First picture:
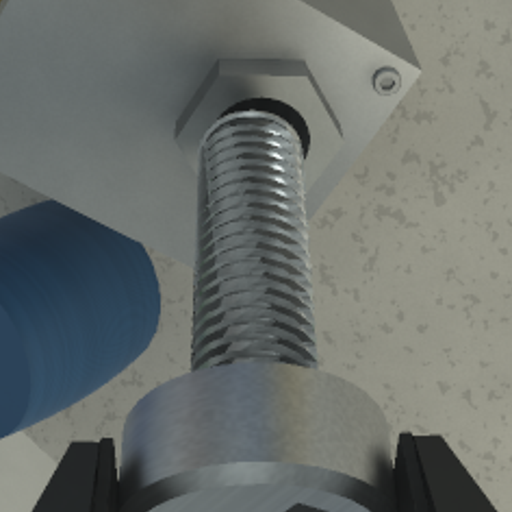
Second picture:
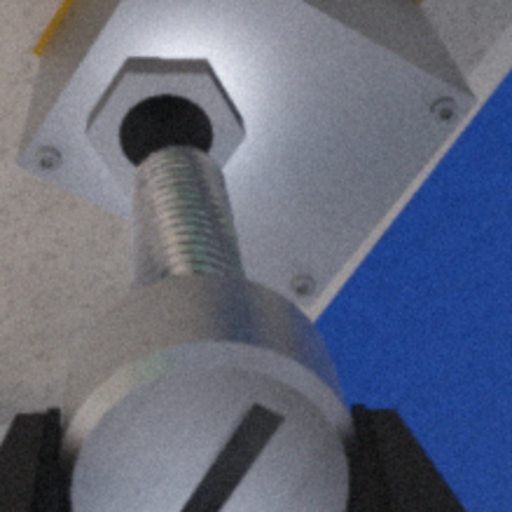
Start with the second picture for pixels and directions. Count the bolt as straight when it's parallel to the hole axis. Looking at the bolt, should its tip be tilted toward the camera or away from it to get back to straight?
toward
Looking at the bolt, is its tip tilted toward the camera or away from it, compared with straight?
away
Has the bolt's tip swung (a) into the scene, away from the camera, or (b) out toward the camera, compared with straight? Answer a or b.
a
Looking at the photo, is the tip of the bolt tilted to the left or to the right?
To the left.
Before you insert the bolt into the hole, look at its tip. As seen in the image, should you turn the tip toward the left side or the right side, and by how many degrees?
The right side, 1.7 degrees
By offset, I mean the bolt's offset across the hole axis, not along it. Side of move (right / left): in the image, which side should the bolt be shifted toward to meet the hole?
Left
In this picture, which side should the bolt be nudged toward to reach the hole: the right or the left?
It should be nudged toward the left.
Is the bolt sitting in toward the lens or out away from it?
out
